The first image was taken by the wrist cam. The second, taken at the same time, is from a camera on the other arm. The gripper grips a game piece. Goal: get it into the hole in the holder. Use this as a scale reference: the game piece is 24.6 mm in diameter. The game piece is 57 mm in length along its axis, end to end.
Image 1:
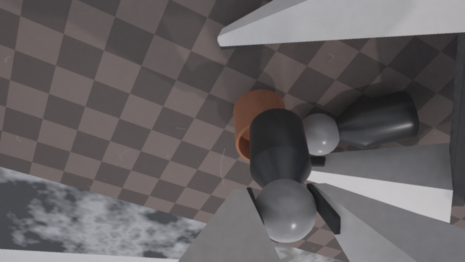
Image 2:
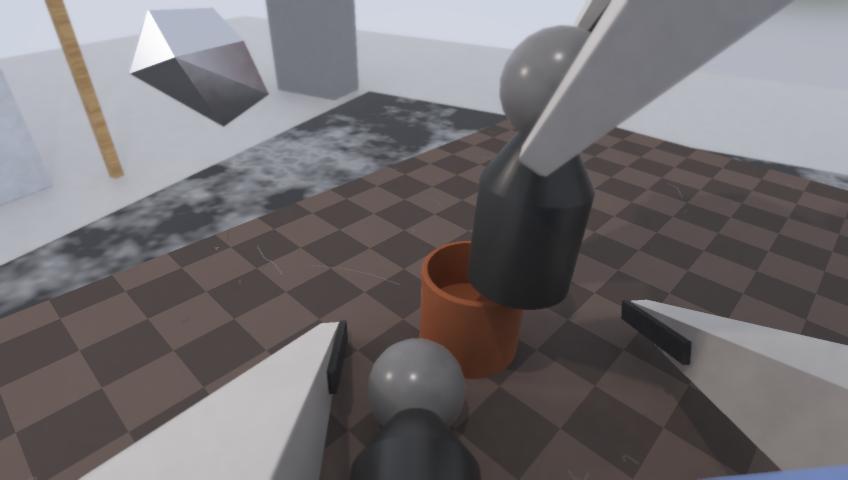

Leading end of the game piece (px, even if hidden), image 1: [276, 129]
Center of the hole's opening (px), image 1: [264, 143]
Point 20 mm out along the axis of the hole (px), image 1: [269, 174]
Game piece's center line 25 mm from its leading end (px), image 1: [280, 168]
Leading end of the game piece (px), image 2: [516, 279]
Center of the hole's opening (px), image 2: [475, 269]
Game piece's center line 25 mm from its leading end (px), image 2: [536, 185]
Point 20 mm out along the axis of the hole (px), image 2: [482, 201]
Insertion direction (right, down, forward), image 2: [-0.03, 0.83, 0.55]
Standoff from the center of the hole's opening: 2.7 mm
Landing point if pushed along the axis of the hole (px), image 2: [515, 288]
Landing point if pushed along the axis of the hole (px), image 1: [275, 126]
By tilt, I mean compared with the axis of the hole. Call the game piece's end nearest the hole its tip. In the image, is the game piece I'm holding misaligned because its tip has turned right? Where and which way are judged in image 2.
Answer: No
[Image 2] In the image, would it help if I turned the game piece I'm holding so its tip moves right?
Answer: Yes
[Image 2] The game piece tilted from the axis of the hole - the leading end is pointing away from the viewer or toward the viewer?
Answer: Toward
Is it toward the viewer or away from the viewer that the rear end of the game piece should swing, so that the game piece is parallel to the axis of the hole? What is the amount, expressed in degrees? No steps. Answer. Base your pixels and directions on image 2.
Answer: 4° toward
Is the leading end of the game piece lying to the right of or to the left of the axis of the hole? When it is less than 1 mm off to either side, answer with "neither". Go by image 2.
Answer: Right
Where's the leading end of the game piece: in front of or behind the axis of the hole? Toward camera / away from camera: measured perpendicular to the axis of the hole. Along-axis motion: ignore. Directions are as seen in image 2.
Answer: In front
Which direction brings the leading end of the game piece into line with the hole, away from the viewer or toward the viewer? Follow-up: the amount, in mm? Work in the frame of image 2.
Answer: 5.2 mm away
